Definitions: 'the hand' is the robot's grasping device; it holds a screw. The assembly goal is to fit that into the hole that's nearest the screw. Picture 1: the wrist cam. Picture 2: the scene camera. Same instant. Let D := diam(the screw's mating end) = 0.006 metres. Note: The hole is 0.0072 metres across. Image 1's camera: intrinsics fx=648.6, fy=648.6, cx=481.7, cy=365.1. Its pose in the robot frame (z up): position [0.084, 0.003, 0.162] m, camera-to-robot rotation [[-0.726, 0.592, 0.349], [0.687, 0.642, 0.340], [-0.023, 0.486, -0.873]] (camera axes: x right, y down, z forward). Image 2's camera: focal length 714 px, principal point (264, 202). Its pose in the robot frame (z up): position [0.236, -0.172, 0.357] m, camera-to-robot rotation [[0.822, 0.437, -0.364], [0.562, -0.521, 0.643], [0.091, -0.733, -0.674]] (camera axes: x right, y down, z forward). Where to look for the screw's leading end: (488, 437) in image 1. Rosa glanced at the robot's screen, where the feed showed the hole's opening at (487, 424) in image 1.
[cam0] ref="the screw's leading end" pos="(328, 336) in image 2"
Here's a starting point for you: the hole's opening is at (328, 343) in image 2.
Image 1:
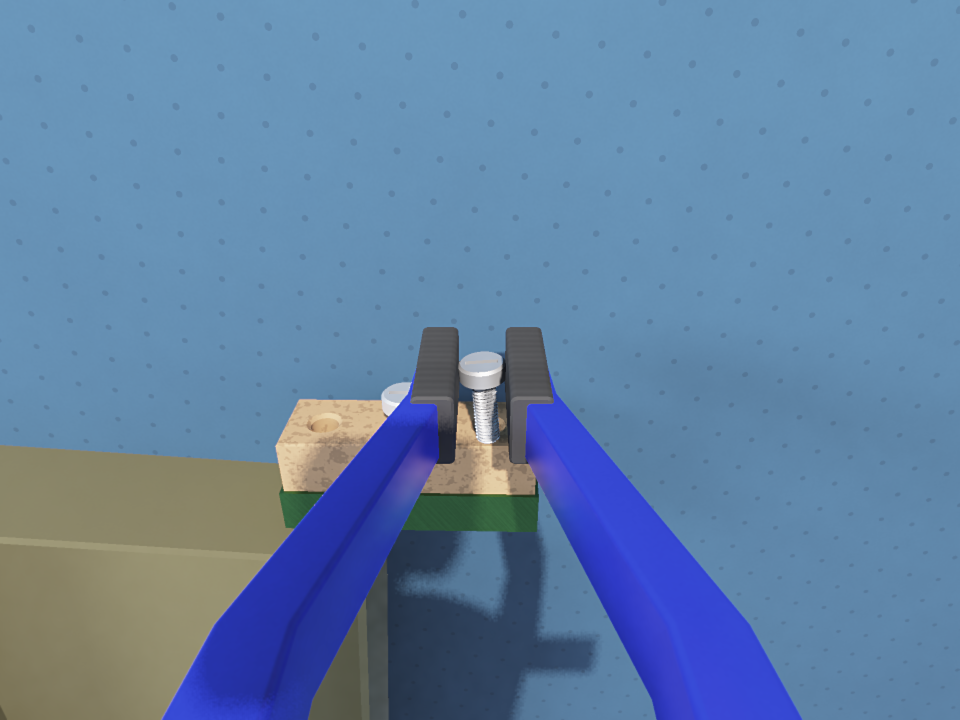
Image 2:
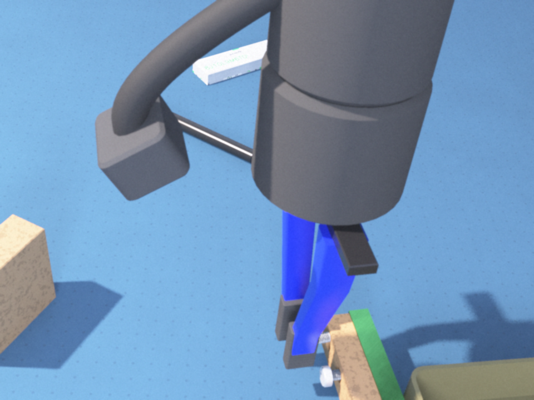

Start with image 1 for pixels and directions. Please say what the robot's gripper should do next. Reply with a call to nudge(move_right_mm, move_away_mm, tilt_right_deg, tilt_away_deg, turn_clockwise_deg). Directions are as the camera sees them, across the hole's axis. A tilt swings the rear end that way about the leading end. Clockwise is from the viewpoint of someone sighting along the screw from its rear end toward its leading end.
nudge(-0.1, 6.0, 4, 0, 0)
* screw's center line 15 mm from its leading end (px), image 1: (483, 386)
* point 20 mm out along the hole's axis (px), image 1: (488, 357)
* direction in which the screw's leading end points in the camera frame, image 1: [0.08, 0.87, 0.49]
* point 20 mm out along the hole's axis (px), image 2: (294, 347)
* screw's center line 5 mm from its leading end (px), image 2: (320, 338)
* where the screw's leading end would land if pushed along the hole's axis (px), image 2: (329, 336)
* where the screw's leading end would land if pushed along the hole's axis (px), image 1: (488, 438)
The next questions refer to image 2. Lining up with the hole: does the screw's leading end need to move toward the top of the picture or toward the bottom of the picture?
down
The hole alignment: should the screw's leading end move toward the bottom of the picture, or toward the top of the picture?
down
